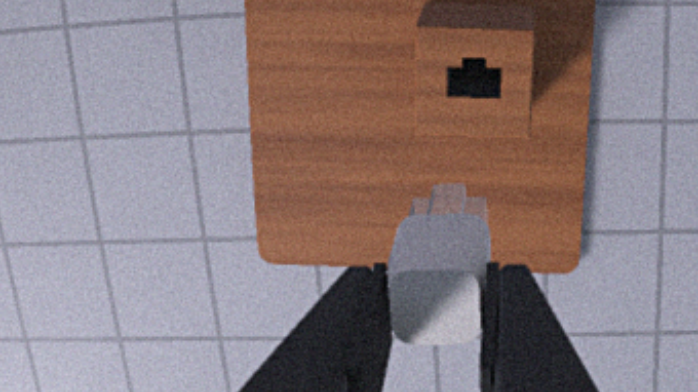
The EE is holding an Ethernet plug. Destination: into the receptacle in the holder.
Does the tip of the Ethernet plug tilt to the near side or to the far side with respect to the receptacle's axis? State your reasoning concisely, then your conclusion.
If it were straight, the Ethernet plug would be seen about 24° from end-on
It's seen about 21° from end-on
Its tail end leans 24 - 21 = 3° to the near side, so its tip points to the far side
Answer: Far side
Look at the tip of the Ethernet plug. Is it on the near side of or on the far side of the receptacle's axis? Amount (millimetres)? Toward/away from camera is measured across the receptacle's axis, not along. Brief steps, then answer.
Tip at [451, 216], receptacle at [473, 82]
Gap along the axis ≈ 73.3 mm
Pushed straight in, it lands at [473, 83]
Its miss has a component of 0.8 px to the far side
Scale that way ≈ 4.36 px/mm
Offset = 0.8 / 4.36 = 0.2 mm
Answer: Far side, 0.2 mm
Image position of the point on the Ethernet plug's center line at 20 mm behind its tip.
[442, 265]
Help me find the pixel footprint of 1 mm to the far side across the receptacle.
4.4
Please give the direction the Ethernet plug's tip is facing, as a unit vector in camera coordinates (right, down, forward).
[-0.02, -0.40, 0.91]
